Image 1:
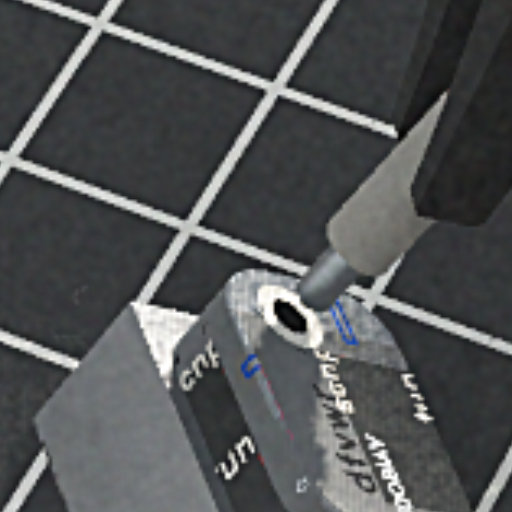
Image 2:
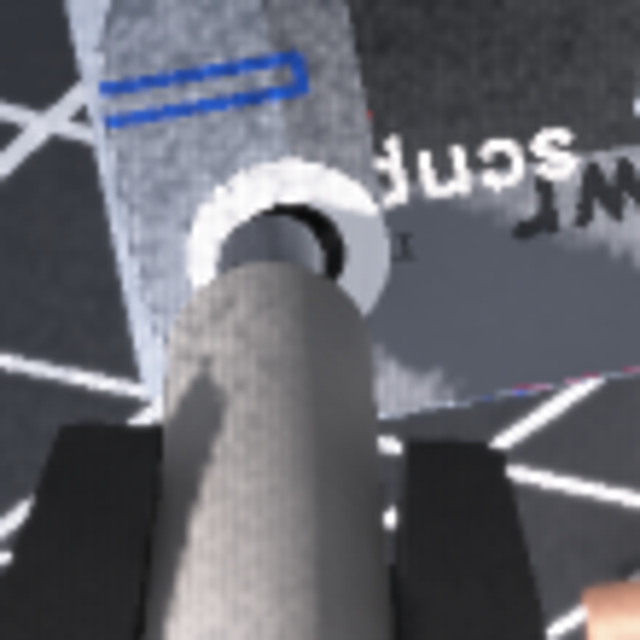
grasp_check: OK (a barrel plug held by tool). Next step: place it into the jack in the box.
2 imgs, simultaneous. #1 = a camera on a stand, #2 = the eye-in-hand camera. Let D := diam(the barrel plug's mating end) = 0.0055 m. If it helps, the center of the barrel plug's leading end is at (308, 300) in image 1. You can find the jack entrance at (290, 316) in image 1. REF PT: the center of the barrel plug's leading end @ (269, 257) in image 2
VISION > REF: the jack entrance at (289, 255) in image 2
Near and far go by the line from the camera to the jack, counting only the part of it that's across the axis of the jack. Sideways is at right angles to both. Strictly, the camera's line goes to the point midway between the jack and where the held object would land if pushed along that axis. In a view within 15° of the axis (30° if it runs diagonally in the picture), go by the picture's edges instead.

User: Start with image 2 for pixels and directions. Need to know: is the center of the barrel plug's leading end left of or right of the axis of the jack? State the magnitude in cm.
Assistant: left, 0.10 cm
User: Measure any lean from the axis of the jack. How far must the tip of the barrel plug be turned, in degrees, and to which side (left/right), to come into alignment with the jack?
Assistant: 2 degrees, right
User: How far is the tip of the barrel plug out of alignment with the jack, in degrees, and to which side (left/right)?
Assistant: 2 degrees, left
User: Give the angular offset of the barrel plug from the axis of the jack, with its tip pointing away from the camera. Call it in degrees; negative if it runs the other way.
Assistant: 0
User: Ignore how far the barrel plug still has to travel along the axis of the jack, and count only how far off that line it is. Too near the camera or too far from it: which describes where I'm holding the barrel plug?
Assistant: Too near the camera.
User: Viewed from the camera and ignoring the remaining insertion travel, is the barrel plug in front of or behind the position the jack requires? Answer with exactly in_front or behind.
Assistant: in_front
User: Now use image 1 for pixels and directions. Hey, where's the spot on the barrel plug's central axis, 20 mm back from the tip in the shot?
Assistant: (399, 201)
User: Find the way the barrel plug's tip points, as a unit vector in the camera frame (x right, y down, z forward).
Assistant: [-0.57, 0.55, 0.61]
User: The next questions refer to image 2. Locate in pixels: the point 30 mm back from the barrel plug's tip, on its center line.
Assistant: (269, 578)
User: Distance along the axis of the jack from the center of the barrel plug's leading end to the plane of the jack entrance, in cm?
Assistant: 0.29 cm
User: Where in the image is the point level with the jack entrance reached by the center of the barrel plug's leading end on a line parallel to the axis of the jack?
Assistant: (272, 233)
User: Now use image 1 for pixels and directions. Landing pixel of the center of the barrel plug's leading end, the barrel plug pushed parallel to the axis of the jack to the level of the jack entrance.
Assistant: (296, 314)
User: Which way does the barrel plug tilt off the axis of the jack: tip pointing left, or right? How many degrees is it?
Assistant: left, 1°
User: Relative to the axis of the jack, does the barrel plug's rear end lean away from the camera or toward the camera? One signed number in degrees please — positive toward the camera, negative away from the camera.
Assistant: +2
